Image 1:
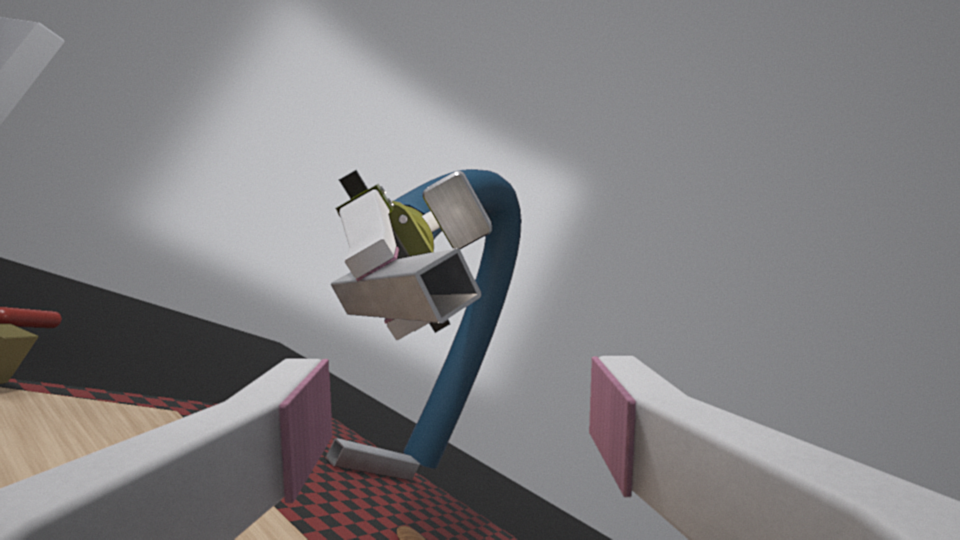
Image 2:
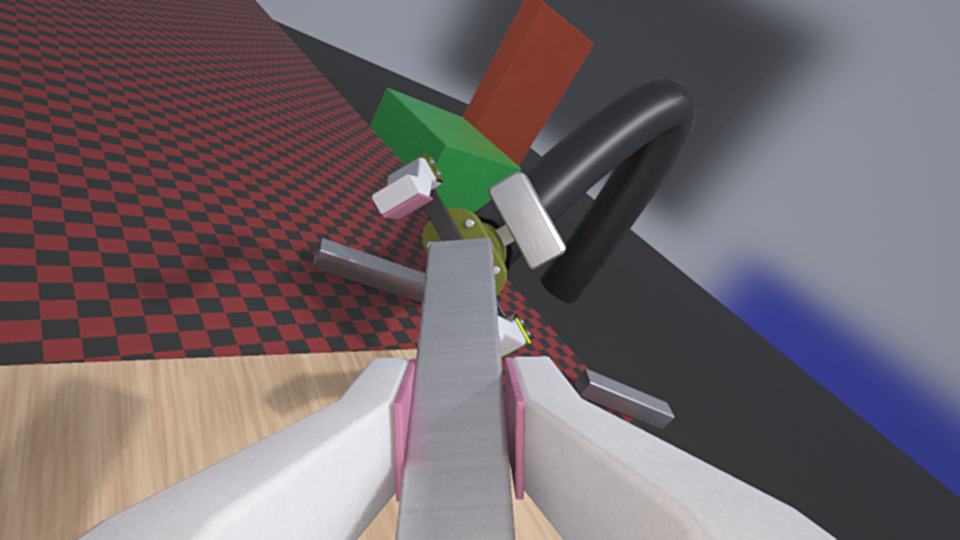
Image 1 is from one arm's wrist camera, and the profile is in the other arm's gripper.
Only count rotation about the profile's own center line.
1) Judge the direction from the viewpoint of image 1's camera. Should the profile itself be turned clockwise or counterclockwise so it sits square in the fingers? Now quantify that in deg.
counterclockwise, 5°

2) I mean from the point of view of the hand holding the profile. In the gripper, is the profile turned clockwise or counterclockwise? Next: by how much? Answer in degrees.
counterclockwise, 5°

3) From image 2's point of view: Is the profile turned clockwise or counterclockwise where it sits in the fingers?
counterclockwise

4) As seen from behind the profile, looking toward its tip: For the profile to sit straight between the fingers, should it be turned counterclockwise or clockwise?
clockwise
